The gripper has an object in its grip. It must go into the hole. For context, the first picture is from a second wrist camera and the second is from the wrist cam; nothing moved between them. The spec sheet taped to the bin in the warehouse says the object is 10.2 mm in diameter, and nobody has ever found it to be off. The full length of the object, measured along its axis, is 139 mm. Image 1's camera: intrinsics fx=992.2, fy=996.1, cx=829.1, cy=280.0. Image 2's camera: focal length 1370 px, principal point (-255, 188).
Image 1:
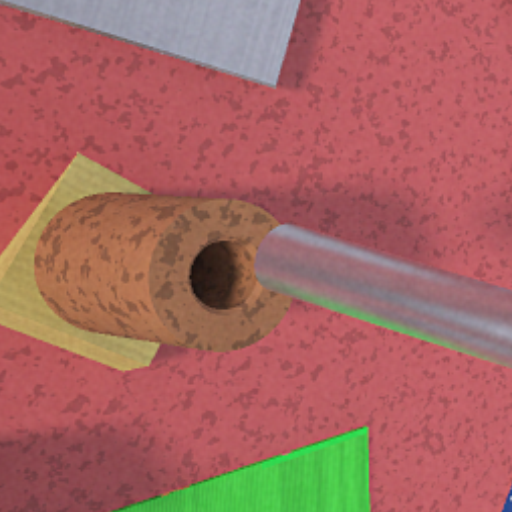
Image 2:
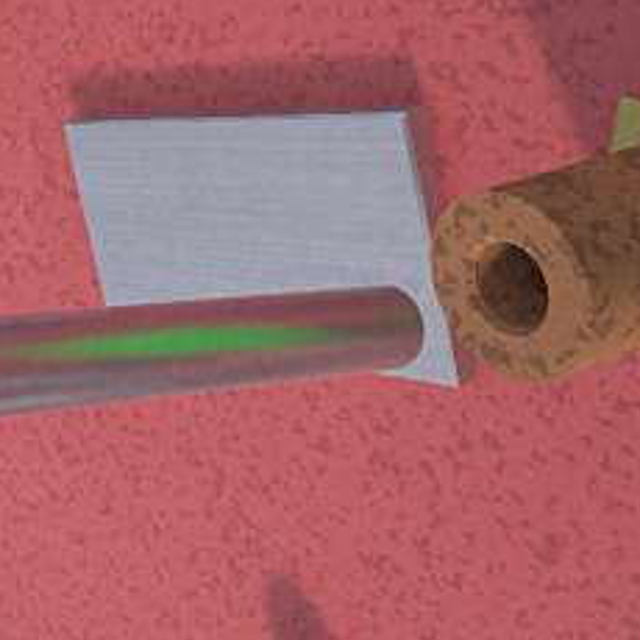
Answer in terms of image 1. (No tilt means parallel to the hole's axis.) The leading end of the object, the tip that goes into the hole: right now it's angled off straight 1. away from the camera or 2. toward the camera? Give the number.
2
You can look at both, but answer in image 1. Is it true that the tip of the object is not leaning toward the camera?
No
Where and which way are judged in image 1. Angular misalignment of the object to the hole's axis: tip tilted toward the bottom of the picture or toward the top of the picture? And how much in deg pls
up, 10°
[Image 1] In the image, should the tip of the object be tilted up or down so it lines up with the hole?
down
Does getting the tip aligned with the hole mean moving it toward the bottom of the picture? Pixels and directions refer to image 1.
yes
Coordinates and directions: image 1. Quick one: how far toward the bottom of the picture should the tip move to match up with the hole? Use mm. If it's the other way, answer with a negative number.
3.5
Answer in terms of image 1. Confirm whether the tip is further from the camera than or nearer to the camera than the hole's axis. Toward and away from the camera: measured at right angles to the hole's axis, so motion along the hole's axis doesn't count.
nearer
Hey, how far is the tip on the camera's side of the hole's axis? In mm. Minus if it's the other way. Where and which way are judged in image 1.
1.7
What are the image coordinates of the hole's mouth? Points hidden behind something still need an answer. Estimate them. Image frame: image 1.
(228, 275)
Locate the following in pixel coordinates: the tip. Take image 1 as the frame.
(283, 257)
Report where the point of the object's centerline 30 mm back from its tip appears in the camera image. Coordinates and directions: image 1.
(458, 312)
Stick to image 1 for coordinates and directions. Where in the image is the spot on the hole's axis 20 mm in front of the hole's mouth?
(317, 285)
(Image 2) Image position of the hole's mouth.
(505, 286)
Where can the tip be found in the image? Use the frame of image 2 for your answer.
(386, 327)
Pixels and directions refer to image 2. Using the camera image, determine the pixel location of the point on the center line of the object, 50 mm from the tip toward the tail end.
(45, 361)
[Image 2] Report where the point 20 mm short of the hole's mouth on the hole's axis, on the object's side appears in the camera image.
(366, 329)
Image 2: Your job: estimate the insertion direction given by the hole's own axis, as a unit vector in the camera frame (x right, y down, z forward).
[0.94, -0.23, 0.25]
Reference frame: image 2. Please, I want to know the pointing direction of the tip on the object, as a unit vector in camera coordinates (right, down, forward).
[0.90, -0.03, 0.43]
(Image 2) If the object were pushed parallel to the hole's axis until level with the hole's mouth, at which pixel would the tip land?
(484, 296)
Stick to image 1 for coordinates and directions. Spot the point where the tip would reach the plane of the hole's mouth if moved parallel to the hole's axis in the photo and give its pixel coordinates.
(220, 251)
